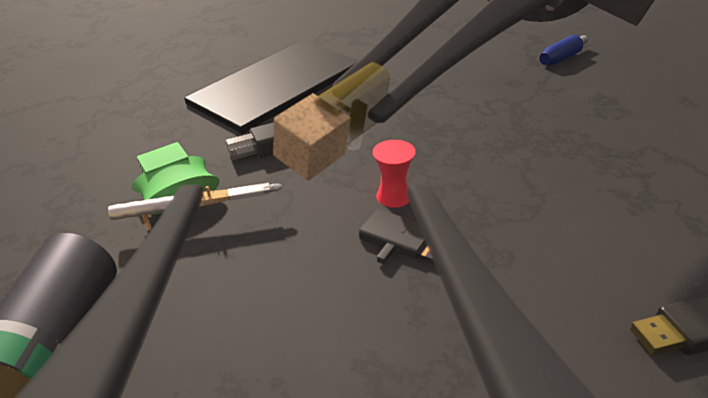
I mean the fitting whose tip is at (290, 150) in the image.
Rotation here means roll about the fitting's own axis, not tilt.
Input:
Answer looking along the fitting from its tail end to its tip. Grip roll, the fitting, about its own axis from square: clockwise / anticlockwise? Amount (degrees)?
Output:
5 degrees clockwise
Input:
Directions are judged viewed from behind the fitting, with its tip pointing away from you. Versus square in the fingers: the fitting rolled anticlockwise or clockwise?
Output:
Clockwise
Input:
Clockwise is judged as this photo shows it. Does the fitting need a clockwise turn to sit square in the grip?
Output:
Yes
